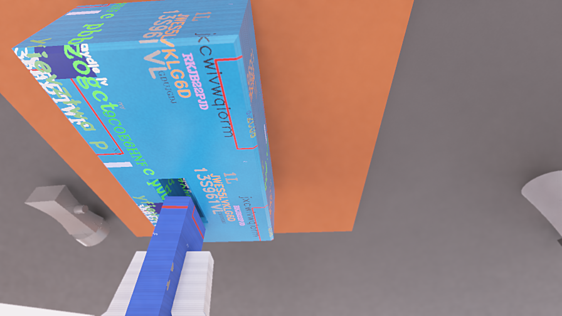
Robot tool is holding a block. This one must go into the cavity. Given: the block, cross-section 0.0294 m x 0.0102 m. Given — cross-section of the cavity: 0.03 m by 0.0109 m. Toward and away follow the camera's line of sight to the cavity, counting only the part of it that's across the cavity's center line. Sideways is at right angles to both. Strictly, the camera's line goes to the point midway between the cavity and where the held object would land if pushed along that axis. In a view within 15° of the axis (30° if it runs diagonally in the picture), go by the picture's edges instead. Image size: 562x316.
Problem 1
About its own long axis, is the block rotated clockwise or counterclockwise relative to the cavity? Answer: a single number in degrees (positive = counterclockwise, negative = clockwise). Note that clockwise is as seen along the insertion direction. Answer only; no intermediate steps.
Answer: -3
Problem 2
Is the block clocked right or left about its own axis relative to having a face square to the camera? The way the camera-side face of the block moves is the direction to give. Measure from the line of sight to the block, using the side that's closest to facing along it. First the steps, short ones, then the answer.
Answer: Across its leading end, its midline runs from (176, 214) to (198, 214)
Square to the camera, that would run from (175, 212) to (199, 216)
So it's rolled about 22° left
Final answer: Left
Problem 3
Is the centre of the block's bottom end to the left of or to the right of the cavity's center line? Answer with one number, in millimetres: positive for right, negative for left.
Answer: 3.7
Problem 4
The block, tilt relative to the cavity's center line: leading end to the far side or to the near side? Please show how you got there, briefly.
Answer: Leading end at (187, 214)
30 mm back along its center line: (168, 285)
If it were straight, that would be at (168, 284)
The difference has a component of 1.1 px to the far side
At about 0.89 px/mm, that's 1.1 / 0.89 = 1.2 mm
Its back end leans asin(1.2 / 30) = 2° that way, so its leading end points to the near side
Final answer: Near side
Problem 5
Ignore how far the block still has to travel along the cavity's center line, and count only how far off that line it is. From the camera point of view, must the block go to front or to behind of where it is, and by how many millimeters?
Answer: To front, 6.5 mm
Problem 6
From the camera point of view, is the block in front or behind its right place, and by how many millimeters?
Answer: Behind, 6.5 mm
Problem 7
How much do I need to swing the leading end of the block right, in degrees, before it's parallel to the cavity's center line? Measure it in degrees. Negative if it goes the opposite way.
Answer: 1
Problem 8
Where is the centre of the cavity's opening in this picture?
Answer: (181, 203)
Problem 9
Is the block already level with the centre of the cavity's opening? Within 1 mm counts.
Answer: Yes
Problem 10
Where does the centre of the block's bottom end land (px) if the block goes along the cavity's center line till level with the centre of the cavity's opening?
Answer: (187, 212)
